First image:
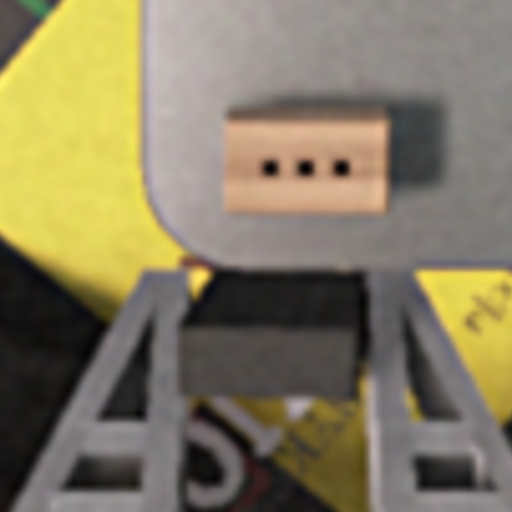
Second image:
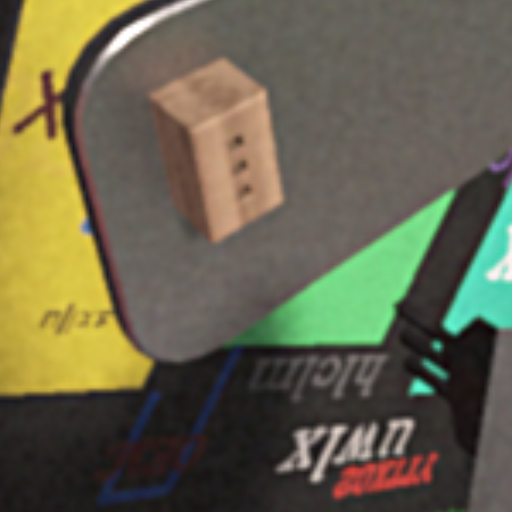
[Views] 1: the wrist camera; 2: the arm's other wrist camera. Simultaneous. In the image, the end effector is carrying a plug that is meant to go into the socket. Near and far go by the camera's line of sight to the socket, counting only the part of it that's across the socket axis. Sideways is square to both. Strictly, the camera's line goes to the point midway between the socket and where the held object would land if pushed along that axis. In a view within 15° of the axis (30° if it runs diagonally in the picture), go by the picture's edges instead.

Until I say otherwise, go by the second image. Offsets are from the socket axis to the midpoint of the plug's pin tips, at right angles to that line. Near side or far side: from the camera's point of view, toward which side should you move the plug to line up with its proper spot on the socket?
Far side
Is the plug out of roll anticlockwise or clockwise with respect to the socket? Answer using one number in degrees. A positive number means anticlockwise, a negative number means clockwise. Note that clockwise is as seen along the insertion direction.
0.0
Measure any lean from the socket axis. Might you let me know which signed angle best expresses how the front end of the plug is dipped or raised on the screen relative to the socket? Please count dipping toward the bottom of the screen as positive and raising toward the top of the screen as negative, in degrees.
+4.8°
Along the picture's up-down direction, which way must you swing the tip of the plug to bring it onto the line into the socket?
Upward
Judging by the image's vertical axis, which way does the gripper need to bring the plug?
Up
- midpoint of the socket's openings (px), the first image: [307, 168]
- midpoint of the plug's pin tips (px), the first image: [298, 275]
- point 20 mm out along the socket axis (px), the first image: [311, 213]
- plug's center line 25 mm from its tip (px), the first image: [269, 357]
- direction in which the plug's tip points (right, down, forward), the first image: [0.09, 0.03, 1.00]
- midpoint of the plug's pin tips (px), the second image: [403, 334]
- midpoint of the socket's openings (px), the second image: [240, 169]
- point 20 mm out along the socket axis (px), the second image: [349, 263]
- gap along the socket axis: 31.5 mm
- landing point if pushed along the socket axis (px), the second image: [220, 171]
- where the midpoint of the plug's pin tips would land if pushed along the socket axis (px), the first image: [294, 191]
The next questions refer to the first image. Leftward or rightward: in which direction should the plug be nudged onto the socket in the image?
Rightward
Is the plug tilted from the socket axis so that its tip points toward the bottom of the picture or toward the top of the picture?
down
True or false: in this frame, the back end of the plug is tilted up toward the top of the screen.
True
